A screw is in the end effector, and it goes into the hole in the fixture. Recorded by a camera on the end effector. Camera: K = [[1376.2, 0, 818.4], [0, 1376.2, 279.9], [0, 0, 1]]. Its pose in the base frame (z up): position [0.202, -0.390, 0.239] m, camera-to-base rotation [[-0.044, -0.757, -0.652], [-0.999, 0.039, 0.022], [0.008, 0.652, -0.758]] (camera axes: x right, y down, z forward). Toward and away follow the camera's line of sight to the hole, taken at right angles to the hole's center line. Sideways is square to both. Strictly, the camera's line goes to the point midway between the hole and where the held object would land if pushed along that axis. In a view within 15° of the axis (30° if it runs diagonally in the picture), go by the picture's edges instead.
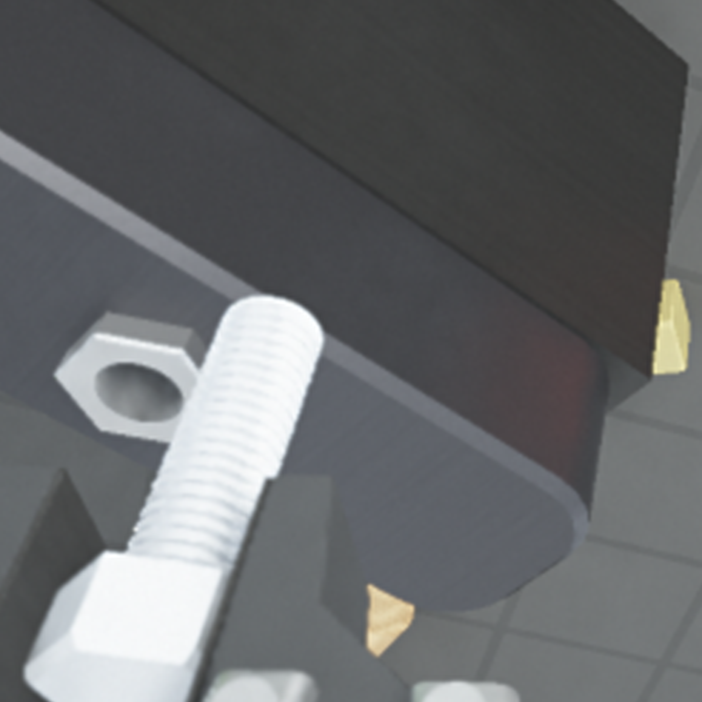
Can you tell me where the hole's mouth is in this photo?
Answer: [139, 393]
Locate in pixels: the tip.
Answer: [274, 328]
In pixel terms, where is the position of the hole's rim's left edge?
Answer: [94, 377]
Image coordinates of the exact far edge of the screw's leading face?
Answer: [260, 354]
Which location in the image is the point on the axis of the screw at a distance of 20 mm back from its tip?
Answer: [215, 483]
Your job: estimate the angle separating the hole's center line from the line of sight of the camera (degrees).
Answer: 51
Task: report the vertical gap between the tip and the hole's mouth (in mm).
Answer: 11.8
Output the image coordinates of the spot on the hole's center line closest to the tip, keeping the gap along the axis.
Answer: [101, 467]
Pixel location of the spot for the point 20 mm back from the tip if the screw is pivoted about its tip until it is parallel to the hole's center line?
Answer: [211, 474]
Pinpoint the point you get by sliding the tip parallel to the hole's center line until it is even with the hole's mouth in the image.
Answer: [305, 256]
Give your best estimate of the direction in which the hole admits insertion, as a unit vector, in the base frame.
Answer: [0.00, 0.00, -1.00]
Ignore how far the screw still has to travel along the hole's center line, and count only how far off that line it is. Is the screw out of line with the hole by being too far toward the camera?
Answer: Yes
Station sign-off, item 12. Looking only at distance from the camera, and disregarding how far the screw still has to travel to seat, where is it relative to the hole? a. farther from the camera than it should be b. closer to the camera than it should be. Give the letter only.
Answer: b
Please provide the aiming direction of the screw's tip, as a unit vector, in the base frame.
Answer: [0.07, -0.01, -1.00]
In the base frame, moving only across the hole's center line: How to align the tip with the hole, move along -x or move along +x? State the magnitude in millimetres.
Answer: 20.1 mm -x
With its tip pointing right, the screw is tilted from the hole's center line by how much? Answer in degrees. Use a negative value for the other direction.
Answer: -2
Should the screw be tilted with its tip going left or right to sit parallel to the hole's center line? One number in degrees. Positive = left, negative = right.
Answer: -2
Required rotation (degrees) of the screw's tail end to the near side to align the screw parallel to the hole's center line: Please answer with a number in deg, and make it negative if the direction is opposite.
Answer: 3
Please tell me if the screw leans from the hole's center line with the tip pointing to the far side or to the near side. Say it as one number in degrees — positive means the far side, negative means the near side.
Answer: -3
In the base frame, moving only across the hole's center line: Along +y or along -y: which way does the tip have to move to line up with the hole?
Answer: +y
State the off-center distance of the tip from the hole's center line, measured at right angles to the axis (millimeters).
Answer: 32.9
